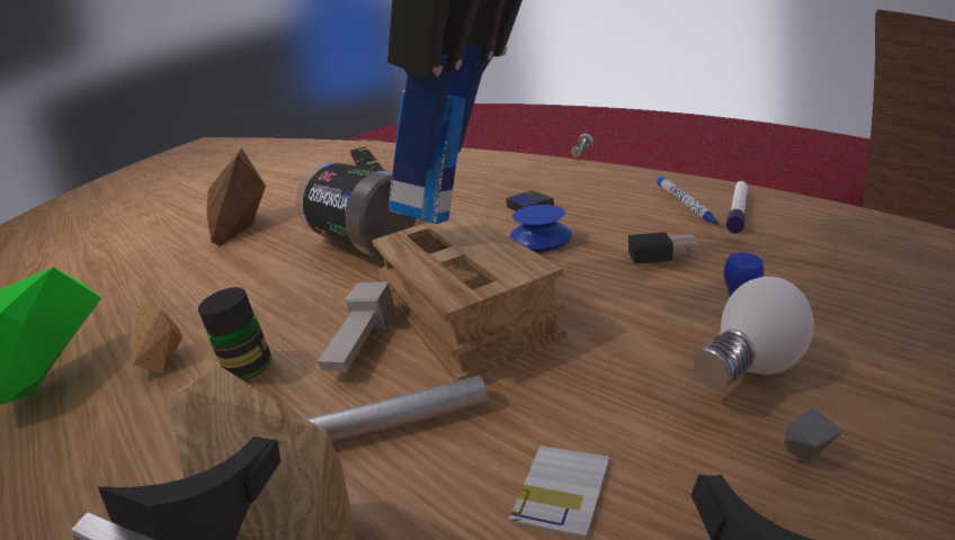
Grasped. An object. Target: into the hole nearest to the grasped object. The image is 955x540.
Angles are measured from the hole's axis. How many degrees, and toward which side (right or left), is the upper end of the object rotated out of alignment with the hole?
17° to the right
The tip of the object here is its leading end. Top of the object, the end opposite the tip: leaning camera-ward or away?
Away
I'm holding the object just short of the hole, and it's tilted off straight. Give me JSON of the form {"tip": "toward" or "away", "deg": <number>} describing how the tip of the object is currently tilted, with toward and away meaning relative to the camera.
{"tip": "toward", "deg": 5}
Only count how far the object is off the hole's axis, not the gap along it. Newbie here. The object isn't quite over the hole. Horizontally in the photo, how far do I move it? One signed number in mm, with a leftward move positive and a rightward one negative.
-3 mm
